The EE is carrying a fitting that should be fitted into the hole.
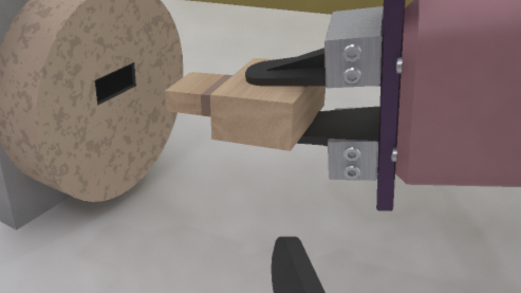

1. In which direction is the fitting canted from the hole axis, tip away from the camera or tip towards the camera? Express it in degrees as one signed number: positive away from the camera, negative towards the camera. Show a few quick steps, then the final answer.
If it were straight, the fitting would be seen about 56° from end-on
It's seen about 63° from end-on
Its tail end leans 63 - 56 = 7° away from the camera, so its tip points towards the camera
=> -7
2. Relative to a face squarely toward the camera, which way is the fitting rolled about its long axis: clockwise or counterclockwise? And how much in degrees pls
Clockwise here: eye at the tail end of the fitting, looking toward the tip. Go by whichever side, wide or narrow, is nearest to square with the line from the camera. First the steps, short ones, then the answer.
Across its tip, its midline runs from (177, 81) to (178, 100)
Square to the camera, that would run from (179, 80) to (177, 101)
So it's rolled about 23° counterclockwise
=> 23° counterclockwise
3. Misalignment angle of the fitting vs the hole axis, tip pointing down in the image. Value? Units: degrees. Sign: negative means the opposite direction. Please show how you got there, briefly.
Tip at (178, 90)
50 mm back along its center line: (295, 103)
If it were straight, that would be at (286, 117)
The difference has a component of 16.4 px up in the image
At about 2.75 px/mm, that's 16.4 / 2.75 = 6.0 mm
Its tail end leans asin(6.0 / 50) = 7° that way, so its tip points down in the image
=> 7
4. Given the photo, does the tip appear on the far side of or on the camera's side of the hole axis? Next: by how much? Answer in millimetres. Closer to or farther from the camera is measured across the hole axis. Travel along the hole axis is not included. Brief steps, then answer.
Tip at (178, 90), hole at (116, 83)
Gap along the axis ≈ 28.9 mm
Pushed straight in, it lands at (127, 78)
Its miss has a component of 9.5 px away from the camera
Scale that way ≈ 1.43 px/mm
Offset = 9.5 / 1.43 = 6.6 mm
=> 6.6 mm to the far side
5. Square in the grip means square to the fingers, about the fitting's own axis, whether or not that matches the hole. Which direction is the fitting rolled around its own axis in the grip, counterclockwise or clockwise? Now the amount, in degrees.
8° clockwise
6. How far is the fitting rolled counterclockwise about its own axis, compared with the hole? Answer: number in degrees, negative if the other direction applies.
0
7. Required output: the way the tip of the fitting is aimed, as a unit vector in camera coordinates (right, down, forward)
[-0.85, -0.20, 0.49]
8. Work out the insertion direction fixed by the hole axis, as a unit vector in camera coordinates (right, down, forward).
[-0.76, -0.32, 0.57]
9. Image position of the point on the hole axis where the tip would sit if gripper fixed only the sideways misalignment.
(167, 96)
